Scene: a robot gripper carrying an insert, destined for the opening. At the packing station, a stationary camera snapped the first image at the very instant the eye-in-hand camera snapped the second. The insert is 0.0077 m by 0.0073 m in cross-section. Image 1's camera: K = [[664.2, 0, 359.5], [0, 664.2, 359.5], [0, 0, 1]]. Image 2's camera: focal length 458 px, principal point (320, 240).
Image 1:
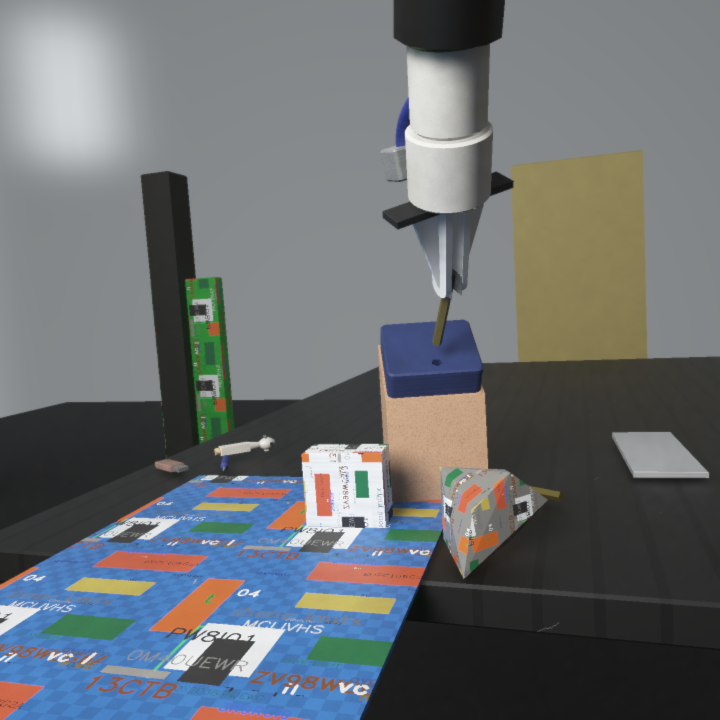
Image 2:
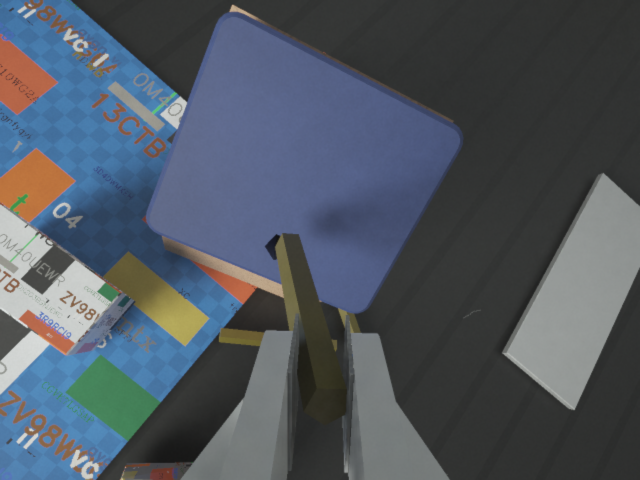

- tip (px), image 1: (436, 343)
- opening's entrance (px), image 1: (437, 362)
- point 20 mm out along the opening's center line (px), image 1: (438, 343)
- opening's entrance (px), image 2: (279, 247)
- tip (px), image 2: (289, 244)
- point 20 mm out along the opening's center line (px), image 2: (276, 274)
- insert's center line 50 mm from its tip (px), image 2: (315, 349)
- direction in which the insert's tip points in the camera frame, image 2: [-0.16, -0.38, 0.91]
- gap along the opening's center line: 14 mm
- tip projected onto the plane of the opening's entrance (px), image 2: (290, 228)
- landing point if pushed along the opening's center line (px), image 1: (436, 356)
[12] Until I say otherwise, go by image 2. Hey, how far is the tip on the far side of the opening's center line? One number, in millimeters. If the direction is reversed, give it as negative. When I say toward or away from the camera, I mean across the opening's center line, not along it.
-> -7
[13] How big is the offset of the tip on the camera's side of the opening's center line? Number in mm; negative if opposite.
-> 7
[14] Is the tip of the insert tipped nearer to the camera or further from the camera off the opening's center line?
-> nearer
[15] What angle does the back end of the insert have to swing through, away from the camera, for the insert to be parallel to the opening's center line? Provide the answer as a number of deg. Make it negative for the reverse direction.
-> -2
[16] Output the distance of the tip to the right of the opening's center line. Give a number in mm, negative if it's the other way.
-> 3
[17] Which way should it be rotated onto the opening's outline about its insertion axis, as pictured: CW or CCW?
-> CW
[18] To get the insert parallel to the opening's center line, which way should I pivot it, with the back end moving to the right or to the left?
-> left
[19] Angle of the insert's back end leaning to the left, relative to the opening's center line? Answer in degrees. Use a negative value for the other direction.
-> -7
